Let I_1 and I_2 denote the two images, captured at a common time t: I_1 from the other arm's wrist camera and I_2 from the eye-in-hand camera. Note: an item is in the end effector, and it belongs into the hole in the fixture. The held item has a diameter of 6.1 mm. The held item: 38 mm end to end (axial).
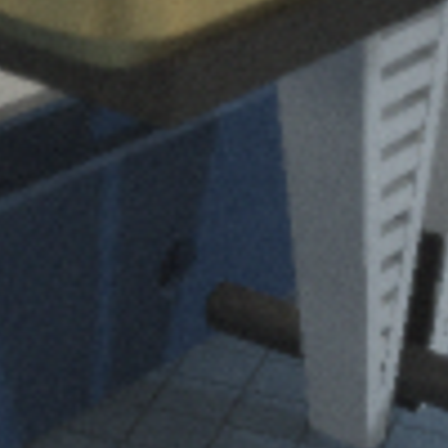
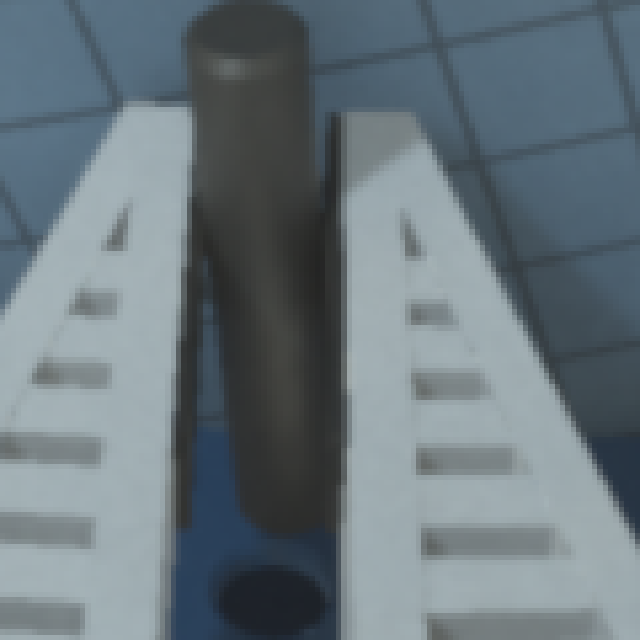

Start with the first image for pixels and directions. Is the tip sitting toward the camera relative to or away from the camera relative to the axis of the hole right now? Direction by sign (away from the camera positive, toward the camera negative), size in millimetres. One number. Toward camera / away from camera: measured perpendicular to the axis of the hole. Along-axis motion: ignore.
0.5
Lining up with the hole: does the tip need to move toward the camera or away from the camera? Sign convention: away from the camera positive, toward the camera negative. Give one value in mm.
-0.5
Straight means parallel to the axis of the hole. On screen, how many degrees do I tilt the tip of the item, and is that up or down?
2°, up
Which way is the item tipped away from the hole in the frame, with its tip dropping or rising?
dropping
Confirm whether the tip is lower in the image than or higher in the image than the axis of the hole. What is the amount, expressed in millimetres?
lower, 2.5 mm
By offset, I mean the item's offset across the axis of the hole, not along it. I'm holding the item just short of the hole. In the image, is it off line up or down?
down
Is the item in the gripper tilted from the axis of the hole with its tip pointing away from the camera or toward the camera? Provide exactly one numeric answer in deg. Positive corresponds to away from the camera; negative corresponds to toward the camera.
-3
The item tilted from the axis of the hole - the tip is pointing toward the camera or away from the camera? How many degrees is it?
toward, 3°
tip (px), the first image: x=214, y=303
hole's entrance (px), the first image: x=177, y=267
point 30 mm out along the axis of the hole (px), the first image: x=392, y=349
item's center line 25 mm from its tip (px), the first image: x=402, y=367
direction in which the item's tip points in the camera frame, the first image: [-0.86, -0.30, 0.41]
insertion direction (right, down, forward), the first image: [-0.83, -0.32, 0.46]
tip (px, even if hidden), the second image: x=288, y=502
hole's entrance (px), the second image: x=273, y=589
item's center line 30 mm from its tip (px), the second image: x=255, y=145
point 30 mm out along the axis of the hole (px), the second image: x=277, y=261
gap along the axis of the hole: 6.2 mm
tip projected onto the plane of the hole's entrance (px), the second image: x=287, y=559
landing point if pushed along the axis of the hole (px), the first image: x=172, y=286
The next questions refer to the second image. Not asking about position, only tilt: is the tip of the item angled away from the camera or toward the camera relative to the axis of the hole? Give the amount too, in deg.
0°
